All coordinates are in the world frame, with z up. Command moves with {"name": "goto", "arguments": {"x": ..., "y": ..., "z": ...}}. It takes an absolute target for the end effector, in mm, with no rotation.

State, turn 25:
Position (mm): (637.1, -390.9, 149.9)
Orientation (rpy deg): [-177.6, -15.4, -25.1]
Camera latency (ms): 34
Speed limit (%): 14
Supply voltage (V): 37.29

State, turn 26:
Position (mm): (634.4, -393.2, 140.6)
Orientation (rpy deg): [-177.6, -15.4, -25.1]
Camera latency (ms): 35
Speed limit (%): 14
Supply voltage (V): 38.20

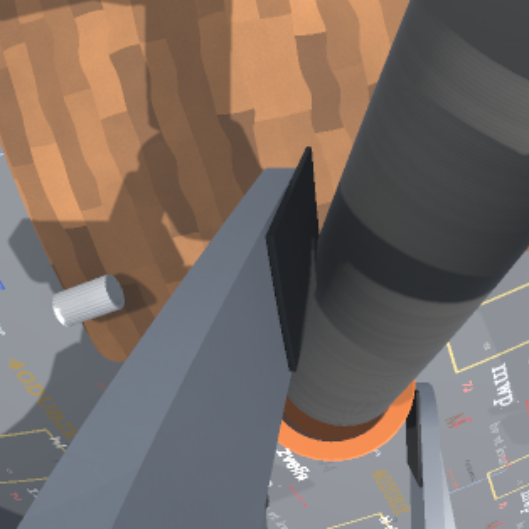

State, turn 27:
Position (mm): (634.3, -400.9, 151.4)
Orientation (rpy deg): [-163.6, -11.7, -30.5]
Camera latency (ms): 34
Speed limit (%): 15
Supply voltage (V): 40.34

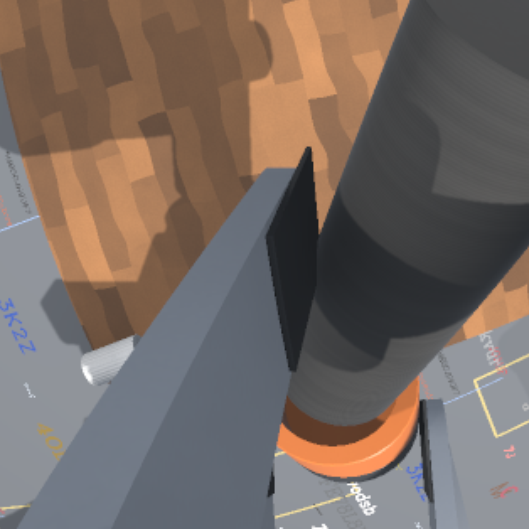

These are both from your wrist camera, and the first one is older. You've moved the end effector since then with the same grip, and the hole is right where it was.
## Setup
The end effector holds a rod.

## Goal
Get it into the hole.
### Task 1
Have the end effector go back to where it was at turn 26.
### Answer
{"name": "goto", "arguments": {"x": 634.4, "y": -393.2, "z": 140.6}}
